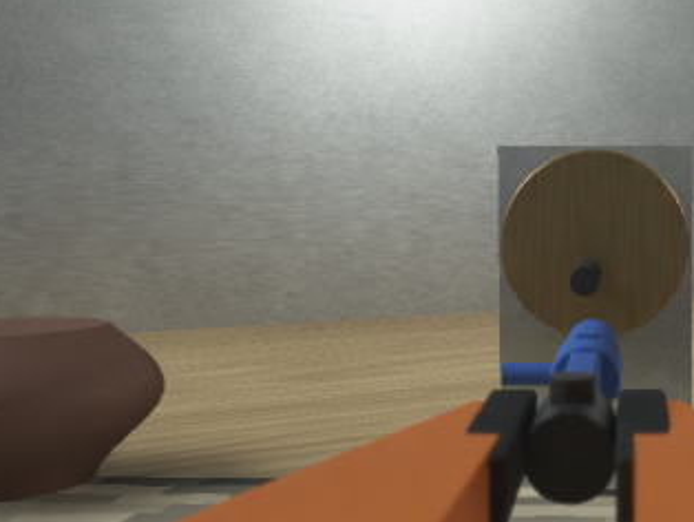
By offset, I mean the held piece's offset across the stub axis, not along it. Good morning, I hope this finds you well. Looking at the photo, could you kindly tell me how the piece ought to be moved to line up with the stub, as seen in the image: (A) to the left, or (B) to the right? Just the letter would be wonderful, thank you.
A
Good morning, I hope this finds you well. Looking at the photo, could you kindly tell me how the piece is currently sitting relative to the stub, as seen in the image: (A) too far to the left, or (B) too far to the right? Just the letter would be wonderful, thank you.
B
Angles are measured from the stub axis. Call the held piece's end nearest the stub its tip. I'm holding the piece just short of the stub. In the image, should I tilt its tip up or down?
Down
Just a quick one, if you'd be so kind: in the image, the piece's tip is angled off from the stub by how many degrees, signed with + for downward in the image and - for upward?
-1.8°
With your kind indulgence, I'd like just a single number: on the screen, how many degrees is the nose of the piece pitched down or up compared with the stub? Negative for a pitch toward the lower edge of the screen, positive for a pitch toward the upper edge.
+1.8°
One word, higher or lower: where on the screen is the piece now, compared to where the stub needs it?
lower
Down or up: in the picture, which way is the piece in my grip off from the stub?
down
